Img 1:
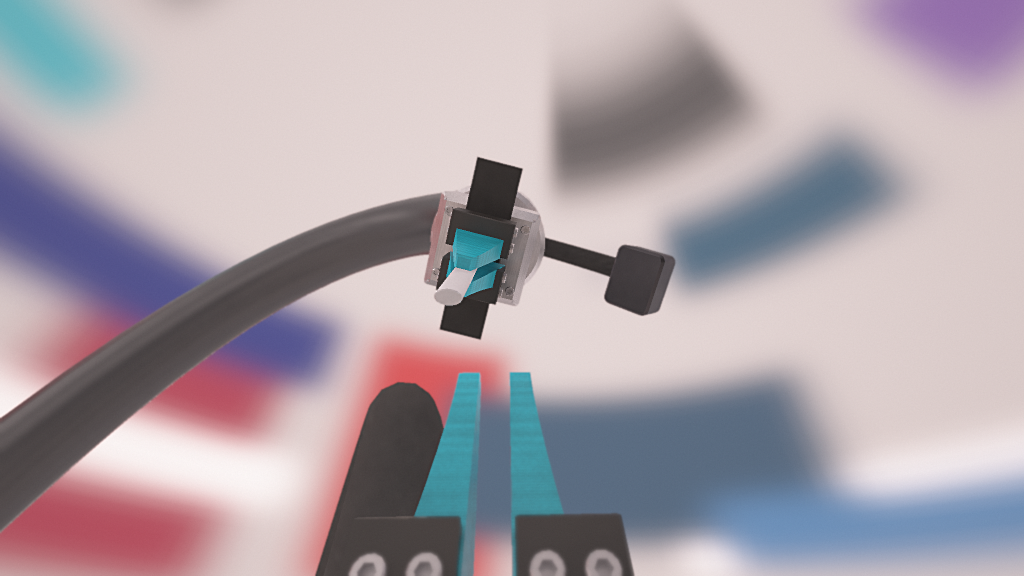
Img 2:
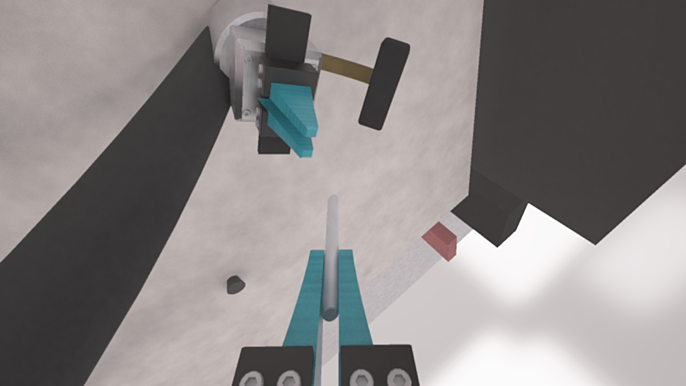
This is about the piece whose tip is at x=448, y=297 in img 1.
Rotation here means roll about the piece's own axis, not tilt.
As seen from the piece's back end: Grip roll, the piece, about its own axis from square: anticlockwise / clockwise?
Clockwise
